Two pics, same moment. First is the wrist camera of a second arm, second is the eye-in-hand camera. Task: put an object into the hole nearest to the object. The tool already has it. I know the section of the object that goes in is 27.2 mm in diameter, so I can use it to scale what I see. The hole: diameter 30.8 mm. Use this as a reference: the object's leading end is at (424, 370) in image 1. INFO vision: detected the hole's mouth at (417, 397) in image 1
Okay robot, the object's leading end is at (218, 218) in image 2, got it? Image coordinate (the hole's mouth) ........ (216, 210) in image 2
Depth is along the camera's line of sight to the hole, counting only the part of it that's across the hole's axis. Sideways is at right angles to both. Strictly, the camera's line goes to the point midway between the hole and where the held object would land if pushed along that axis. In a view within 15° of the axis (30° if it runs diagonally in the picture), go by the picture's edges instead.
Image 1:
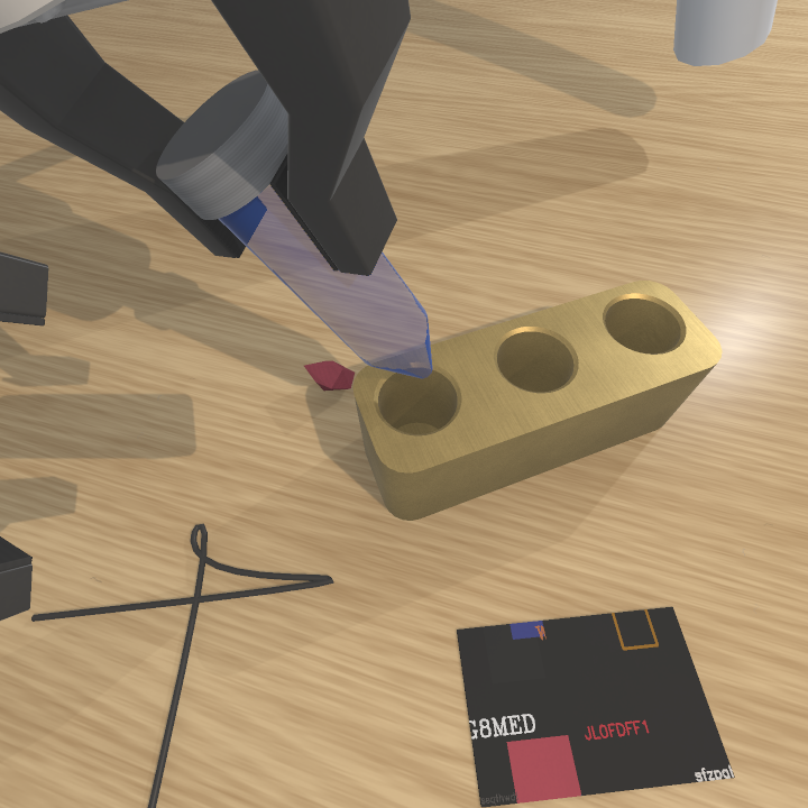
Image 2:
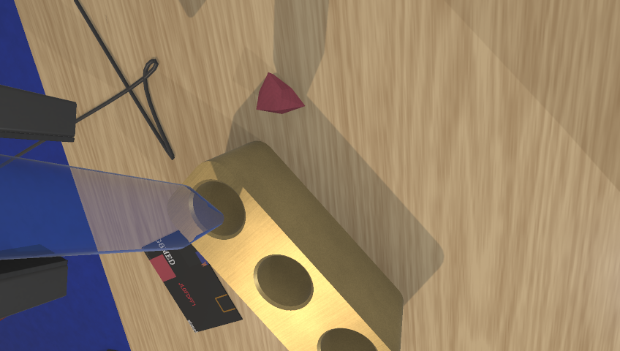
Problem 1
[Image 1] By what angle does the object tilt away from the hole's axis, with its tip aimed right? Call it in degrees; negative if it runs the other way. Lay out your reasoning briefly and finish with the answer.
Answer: Tip at (424, 370)
50 mm back along its center line: (349, 284)
If it were straight, that would be at (426, 269)
The difference has a component of 77.9 px left
At about 3.39 px/mm, that's 77.9 / 3.39 = 23.0 mm
Its rear end leans asin(23.0 / 50) = 27° that way, so its tip points right
Answer: 27
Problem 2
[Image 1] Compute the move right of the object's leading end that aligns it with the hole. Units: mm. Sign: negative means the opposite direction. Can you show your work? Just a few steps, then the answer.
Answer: Tip at (424, 370), hole at (417, 397)
Gap along the axis ≈ 8.6 mm
Pushed straight in, it lands at (424, 383)
Its miss has a component of 6.3 px right
Scale that way ≈ 2.58 px/mm
Offset = 6.3 / 2.58 = 2.4 mm
Answer: -2.4
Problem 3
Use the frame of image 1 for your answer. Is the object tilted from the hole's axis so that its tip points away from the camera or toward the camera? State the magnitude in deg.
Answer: 1° away
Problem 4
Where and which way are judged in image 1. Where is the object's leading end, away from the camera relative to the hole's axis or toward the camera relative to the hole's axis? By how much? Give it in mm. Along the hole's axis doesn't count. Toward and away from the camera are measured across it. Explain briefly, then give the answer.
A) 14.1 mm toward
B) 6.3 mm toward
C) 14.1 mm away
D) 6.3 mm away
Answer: Image 1: tip at (424, 370), hole at (417, 397)
Image 2: tip at (218, 218), hole at (216, 210)
Let g be the gap along the axis, d the offset away from image 1's camera, and s the offset to the right in image 1
s ≈ 2.4 mm
In image 1 it looks 9.9 mm out along the axis: 0.54 g + 0.84 d - 0.01 s = 9.9
In image 2 it looks 1.5 mm out along the axis: 0.66 g - 0.73 d + 0.19 s = 1.5
Solving: g = 8.6 mm, d = 6.3 mm
Answer: D
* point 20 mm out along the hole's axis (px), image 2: (191, 227)
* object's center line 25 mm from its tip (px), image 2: (176, 216)
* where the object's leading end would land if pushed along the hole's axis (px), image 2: (228, 211)
